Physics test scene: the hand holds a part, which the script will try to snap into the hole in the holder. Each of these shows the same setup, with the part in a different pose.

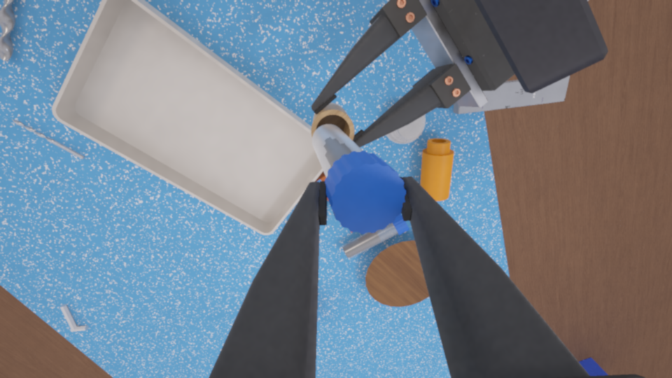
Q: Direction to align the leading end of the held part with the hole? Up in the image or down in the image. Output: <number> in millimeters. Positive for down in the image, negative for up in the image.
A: -2.2
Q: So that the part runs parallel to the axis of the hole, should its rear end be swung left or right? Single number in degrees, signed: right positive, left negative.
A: -7.3
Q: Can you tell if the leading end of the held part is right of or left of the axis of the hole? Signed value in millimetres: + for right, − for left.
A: -2.9
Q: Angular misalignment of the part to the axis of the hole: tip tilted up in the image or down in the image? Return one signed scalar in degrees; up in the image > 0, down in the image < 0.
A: 0.7
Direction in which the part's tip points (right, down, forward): [-0.18, -0.36, 0.91]

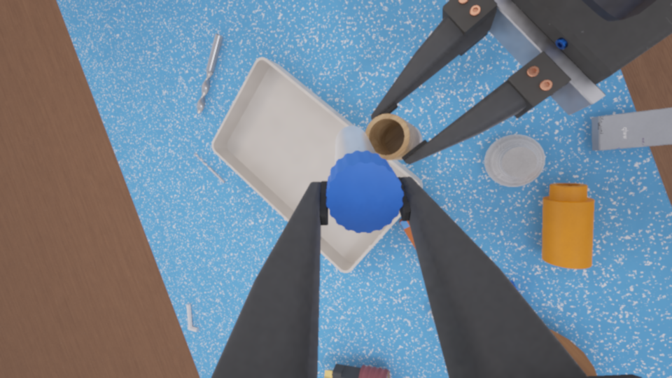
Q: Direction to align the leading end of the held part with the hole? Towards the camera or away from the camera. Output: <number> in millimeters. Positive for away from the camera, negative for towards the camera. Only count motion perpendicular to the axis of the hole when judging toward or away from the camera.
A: -15.8
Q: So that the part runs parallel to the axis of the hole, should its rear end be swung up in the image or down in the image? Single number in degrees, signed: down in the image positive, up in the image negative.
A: -9.9
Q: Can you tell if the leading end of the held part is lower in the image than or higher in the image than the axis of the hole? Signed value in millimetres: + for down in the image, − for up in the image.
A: 5.8
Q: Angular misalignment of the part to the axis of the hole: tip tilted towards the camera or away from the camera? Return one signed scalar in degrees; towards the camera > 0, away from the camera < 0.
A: -26.6
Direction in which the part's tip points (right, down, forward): [-0.01, -0.35, 0.94]

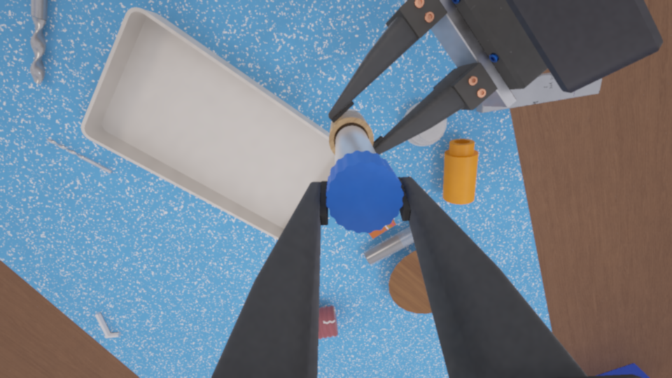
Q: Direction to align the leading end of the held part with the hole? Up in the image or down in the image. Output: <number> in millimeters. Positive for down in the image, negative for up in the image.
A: 0.0
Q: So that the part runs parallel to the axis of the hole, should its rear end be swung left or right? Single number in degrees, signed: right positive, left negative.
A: 0.0
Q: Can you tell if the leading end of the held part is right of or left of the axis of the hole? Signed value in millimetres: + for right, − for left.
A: 0.0
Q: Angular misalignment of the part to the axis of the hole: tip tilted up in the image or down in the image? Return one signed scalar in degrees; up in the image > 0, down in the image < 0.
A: 0.0
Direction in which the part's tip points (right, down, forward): [-0.01, -0.35, 0.94]

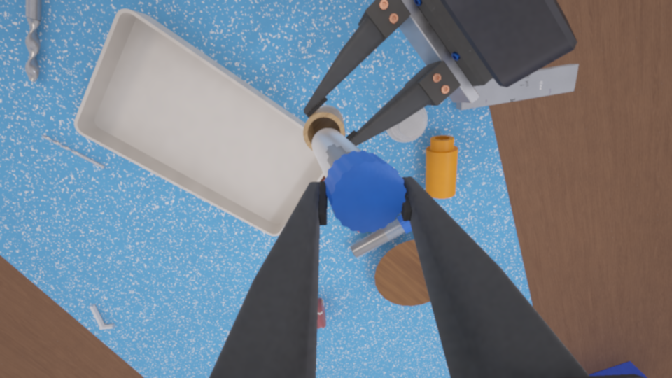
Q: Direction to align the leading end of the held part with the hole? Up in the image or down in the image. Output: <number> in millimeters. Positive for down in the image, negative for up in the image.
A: -2.4
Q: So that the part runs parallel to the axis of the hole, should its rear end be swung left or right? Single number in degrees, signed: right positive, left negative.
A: -10.4
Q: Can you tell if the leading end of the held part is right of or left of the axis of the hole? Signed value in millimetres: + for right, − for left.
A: 2.5
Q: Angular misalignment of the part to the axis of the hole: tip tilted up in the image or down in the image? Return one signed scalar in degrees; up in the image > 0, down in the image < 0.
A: -0.8
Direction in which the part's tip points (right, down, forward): [-0.19, -0.33, 0.93]

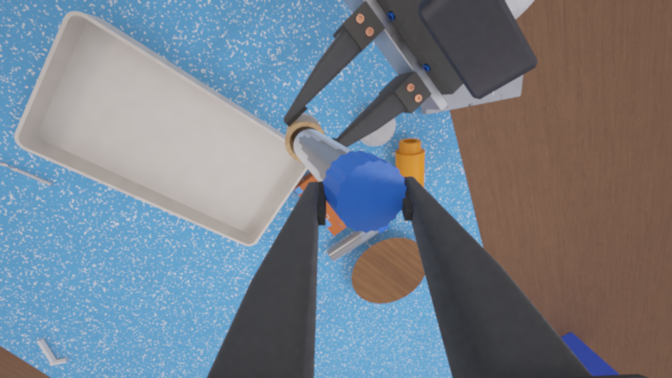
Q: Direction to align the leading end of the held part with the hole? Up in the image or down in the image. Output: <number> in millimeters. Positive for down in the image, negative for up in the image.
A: 2.4
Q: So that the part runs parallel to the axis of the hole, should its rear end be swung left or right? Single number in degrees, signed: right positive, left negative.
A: -10.3
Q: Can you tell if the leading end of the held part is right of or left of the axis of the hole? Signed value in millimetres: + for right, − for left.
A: 1.1
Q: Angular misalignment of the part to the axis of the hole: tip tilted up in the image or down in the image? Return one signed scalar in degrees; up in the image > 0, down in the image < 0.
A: -0.6
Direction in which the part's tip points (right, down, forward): [-0.32, -0.32, 0.89]

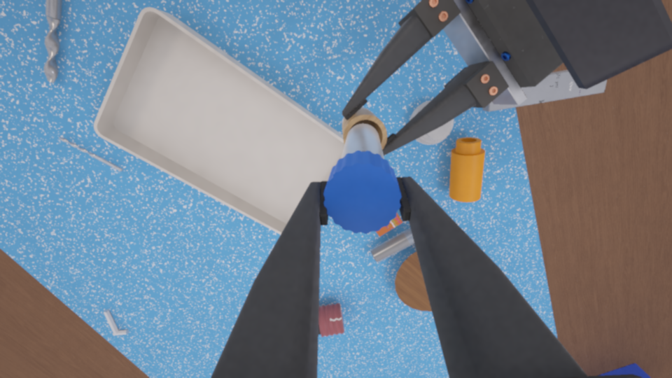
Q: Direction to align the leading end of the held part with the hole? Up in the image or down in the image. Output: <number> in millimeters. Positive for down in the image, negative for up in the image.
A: 0.2
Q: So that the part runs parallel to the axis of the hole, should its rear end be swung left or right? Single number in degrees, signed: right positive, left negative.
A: 4.9
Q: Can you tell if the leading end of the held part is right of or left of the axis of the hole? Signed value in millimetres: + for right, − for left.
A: -1.9
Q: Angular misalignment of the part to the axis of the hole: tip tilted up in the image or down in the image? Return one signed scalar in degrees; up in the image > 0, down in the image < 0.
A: 1.1
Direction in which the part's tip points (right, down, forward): [0.08, -0.37, 0.93]

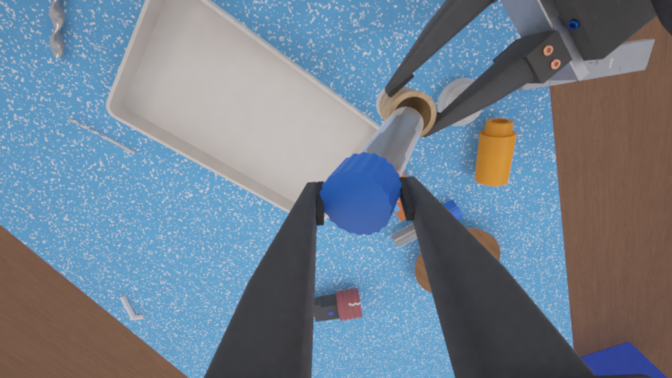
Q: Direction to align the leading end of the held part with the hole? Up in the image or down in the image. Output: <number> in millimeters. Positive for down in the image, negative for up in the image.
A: -2.9
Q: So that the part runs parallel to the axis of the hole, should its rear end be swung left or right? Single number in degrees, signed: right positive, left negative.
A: 22.7
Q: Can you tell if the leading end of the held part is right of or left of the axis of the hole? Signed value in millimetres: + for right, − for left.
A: -3.8
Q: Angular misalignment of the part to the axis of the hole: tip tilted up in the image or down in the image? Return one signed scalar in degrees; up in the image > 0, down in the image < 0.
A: 6.4
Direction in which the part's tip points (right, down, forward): [0.38, -0.47, 0.80]

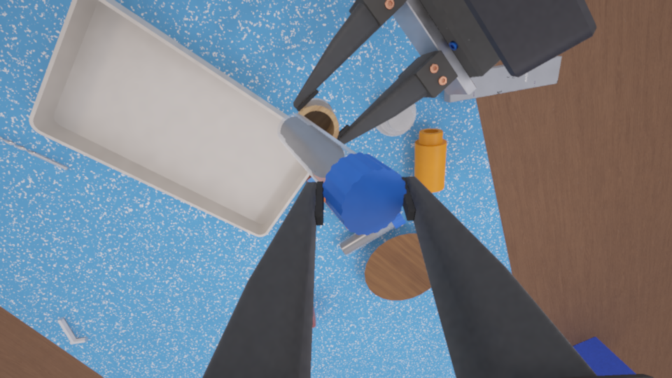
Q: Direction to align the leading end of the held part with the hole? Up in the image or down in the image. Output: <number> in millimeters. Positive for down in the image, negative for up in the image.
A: 1.4
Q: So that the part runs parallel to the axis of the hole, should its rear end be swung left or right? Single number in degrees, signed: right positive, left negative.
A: -20.6
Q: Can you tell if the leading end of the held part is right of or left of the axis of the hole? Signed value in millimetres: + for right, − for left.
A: -11.2
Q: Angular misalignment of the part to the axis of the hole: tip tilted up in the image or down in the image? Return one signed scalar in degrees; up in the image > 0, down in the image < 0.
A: 5.6
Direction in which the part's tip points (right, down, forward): [-0.43, -0.42, 0.80]
